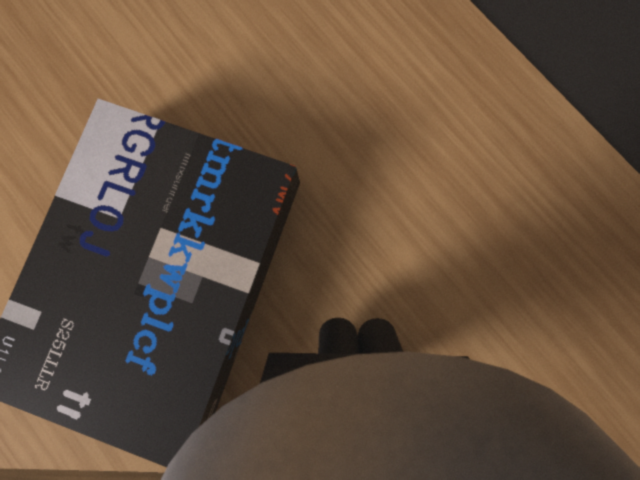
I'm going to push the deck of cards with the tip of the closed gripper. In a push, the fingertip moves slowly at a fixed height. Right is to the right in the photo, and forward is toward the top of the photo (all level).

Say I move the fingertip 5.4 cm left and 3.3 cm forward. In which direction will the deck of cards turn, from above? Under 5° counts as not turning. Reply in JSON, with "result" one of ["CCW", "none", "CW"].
{"result": "CCW"}
